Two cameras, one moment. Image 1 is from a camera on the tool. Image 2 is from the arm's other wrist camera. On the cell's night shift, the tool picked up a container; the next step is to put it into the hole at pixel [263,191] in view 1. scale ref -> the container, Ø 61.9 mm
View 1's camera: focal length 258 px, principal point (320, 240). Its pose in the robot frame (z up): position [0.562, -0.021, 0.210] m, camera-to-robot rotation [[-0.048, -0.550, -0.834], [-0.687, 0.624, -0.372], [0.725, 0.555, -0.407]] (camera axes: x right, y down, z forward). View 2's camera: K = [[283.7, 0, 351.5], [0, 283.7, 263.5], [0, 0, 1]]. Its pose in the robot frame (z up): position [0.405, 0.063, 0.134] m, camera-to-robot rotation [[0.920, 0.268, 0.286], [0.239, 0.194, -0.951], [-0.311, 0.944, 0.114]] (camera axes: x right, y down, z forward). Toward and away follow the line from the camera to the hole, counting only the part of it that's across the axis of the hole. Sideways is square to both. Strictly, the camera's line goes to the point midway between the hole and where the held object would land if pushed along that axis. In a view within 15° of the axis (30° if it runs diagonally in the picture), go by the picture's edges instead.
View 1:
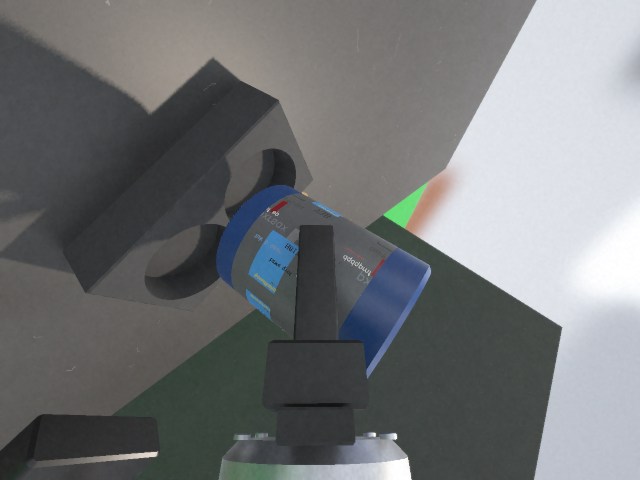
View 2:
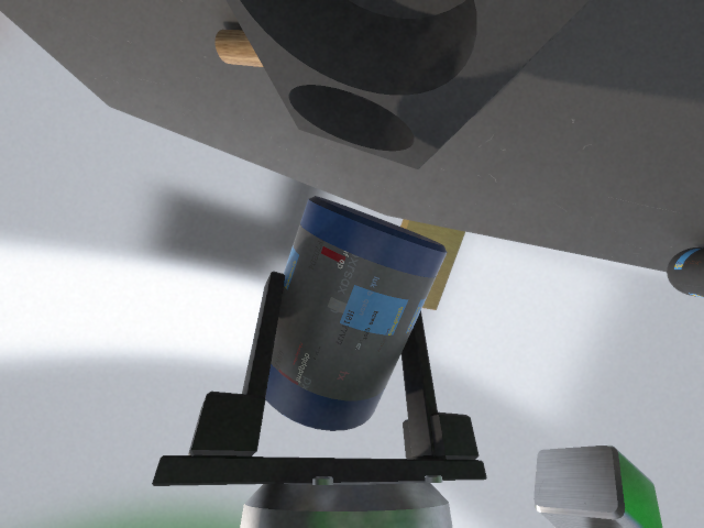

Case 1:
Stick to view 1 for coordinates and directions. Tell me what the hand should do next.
Swing the container's rear end 5° down in the image and 3° closer to the camera, pivoting on its leading end. Move the container 22 mm up in the image and 29 mm farther from the camera. Then slide it straight in.
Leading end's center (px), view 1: (261, 235)
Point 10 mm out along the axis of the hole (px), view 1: (272, 198)
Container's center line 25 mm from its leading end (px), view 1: (295, 258)
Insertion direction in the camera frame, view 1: [-0.73, -0.55, 0.41]
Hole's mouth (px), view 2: (352, 123)
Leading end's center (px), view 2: (379, 220)
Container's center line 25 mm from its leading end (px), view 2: (358, 273)
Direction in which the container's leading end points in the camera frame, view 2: [0.35, -0.91, -0.21]
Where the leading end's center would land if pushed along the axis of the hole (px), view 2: (412, 121)
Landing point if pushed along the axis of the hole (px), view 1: (218, 197)

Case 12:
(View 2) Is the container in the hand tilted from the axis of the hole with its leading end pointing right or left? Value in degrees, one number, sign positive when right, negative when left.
2

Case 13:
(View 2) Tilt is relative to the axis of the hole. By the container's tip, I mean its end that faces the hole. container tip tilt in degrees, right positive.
2
